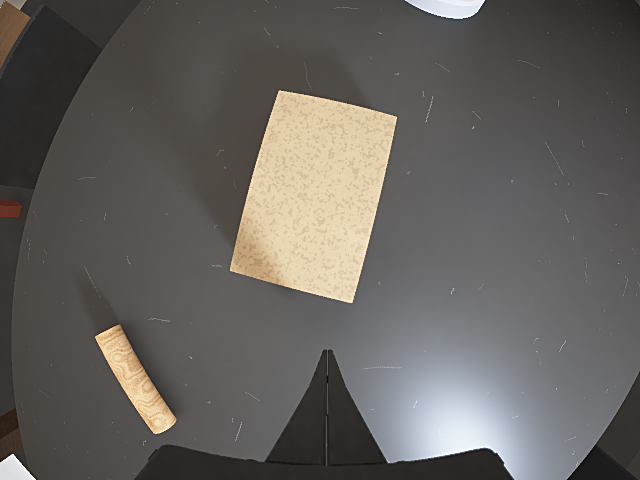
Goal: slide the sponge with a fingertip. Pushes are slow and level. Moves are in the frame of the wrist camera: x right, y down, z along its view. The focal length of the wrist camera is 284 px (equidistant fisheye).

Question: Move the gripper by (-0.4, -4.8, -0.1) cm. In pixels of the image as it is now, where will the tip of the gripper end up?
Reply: (321, 270)

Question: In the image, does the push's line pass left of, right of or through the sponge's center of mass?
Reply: Through it

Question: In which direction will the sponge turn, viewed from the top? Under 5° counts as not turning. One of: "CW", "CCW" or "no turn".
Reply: no turn
